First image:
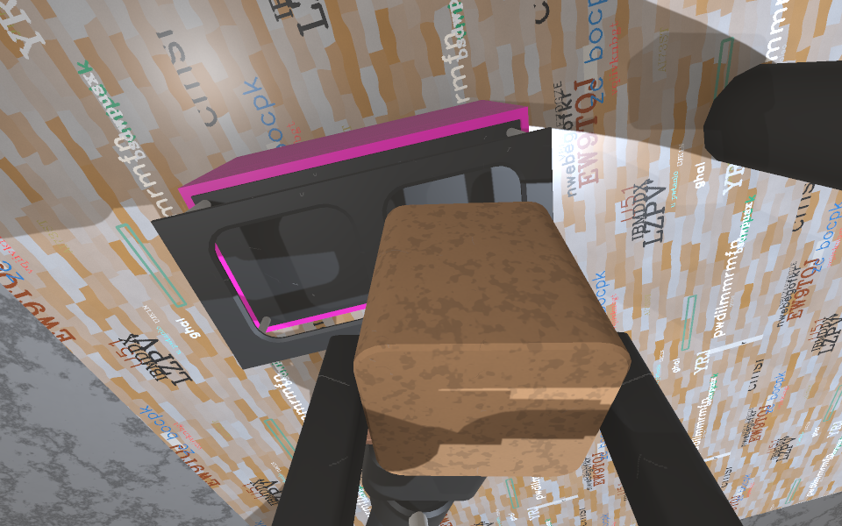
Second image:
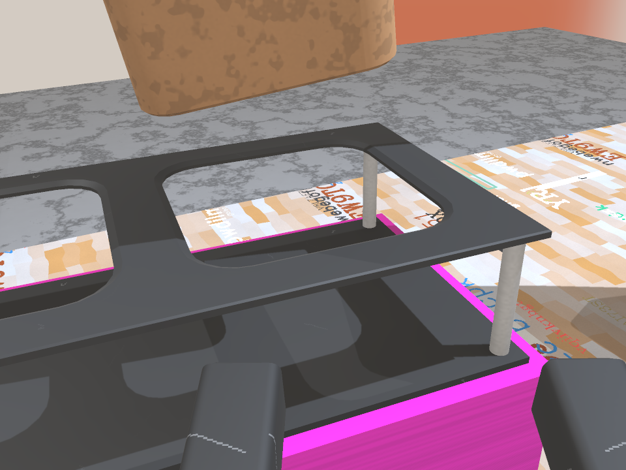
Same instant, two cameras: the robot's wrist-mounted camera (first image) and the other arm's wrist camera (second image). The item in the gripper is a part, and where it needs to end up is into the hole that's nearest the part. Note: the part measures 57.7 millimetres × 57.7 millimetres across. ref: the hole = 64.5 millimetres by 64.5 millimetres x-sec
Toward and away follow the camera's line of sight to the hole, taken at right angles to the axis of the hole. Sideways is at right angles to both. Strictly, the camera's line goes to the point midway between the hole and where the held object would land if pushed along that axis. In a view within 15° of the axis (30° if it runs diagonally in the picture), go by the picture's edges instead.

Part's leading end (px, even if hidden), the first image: [464, 269]
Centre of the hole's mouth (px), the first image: [461, 241]
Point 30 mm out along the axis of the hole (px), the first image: [477, 270]
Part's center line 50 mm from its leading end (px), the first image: [477, 379]
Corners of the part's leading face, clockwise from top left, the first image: [385, 206], [549, 202], [526, 318], [399, 320]
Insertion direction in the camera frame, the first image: [-0.12, -0.46, 0.88]
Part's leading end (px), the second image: [255, 47]
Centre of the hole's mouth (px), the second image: [293, 189]
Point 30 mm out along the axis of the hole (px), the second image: [289, 78]
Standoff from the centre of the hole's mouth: 36.9 mm
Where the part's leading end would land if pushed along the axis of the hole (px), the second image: [265, 185]
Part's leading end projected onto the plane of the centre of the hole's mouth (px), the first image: [446, 233]
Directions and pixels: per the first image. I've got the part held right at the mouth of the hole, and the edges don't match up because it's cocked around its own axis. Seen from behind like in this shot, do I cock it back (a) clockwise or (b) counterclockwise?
b
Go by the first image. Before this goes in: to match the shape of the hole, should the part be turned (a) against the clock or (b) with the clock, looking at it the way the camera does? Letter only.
a
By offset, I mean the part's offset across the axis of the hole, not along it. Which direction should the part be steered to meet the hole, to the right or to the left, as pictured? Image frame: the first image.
It should be steered to the right.
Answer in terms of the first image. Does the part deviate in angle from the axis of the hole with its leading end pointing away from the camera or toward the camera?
Toward
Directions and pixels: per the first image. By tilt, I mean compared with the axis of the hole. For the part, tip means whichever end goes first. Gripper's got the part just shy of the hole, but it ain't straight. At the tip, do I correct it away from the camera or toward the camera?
Away
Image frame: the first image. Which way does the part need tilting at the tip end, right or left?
Left
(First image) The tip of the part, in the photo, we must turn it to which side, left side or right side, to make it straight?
left
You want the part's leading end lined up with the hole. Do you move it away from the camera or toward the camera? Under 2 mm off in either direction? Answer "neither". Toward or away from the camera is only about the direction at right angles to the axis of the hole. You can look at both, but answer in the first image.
Away
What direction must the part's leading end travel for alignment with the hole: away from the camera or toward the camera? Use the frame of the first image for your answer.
Away
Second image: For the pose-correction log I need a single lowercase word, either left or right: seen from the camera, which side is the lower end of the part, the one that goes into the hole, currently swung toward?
right
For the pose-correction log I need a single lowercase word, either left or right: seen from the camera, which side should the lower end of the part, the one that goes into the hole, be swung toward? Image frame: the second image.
left
